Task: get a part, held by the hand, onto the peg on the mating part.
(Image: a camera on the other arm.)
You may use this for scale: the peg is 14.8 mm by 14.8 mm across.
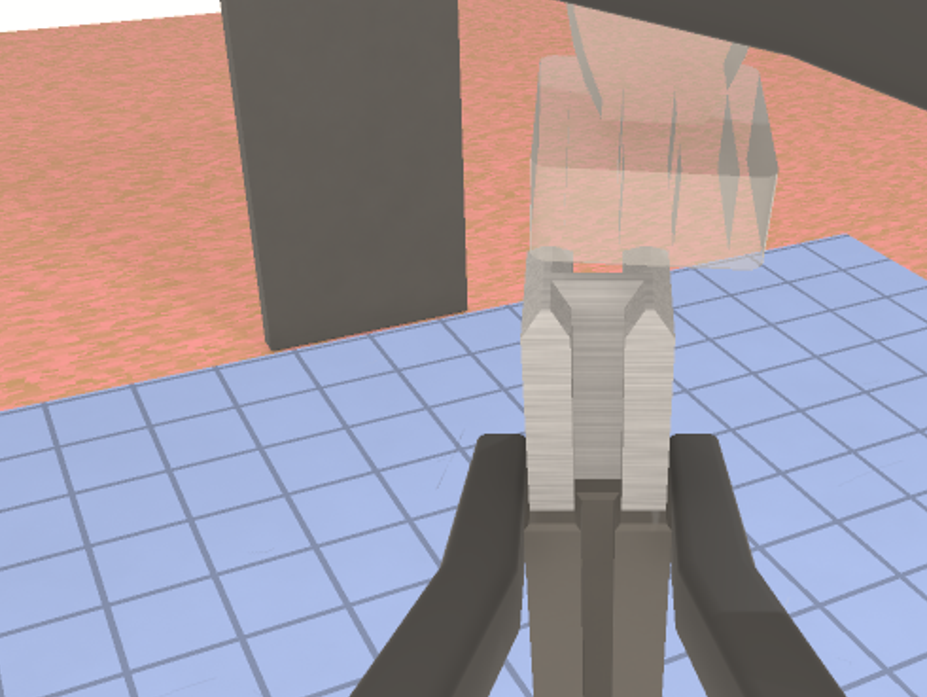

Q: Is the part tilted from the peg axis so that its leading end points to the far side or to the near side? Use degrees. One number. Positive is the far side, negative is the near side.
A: 0

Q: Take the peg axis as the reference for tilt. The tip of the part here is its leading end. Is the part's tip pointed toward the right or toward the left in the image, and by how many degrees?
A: Toward the left, 3°

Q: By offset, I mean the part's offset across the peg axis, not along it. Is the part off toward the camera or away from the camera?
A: away from the camera
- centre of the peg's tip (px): (597, 276)
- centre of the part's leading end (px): (644, 204)
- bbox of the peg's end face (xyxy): [541, 245, 653, 309]
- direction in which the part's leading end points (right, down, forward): [-0.05, 0.74, 0.67]
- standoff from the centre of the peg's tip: 7.6 mm
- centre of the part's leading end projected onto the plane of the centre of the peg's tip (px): (642, 270)
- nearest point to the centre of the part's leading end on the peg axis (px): (597, 210)
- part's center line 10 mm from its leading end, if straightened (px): (647, 107)
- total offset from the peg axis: 4.6 mm
